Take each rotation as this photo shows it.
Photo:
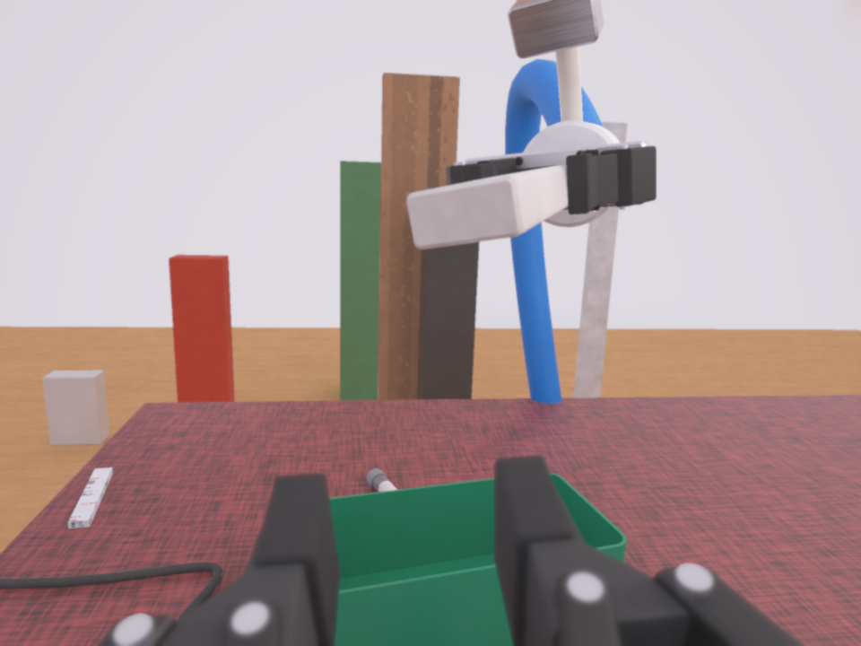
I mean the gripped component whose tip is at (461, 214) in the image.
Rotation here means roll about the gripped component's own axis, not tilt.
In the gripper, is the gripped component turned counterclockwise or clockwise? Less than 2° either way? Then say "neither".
Counterclockwise
